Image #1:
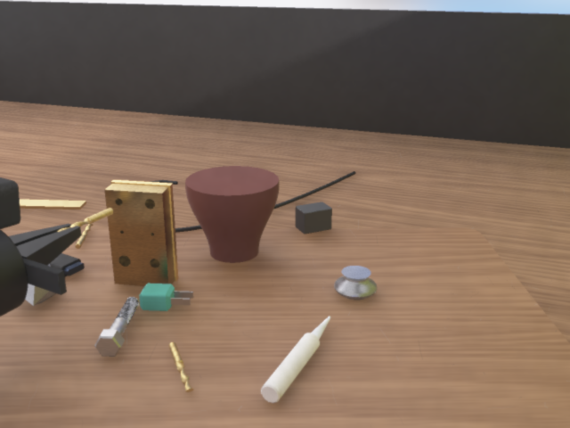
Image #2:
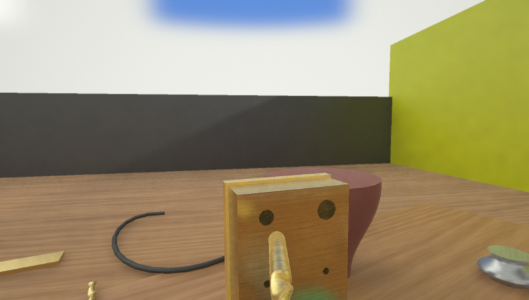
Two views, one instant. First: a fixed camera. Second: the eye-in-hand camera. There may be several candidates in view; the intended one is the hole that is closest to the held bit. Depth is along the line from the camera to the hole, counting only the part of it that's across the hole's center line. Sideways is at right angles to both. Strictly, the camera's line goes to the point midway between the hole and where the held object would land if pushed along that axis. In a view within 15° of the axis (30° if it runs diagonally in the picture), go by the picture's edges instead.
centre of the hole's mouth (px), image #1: [118, 201]
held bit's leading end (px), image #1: [111, 210]
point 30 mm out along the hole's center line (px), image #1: [104, 213]
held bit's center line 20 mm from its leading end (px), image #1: [94, 218]
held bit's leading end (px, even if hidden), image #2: [276, 238]
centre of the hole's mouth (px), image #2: [266, 217]
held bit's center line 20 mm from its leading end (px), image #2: [279, 266]
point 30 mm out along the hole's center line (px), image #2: [298, 247]
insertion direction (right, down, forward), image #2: [-0.33, -0.08, 0.94]
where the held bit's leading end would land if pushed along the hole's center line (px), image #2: [263, 225]
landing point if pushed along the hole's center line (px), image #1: [117, 205]
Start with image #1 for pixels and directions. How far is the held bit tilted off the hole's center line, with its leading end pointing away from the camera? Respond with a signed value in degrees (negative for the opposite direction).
-15
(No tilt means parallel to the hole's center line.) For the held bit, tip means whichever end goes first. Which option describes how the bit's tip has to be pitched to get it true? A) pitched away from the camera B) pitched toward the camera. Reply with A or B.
A
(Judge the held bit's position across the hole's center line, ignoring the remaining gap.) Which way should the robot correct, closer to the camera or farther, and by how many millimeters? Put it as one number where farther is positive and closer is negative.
-3.0 mm
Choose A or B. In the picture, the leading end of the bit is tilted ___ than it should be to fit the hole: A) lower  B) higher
A
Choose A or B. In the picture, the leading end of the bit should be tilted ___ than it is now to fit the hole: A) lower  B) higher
B
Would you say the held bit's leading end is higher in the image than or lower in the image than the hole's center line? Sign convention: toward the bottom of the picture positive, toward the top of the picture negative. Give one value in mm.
+1.6
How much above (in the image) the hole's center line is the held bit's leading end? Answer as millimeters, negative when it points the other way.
-1.6
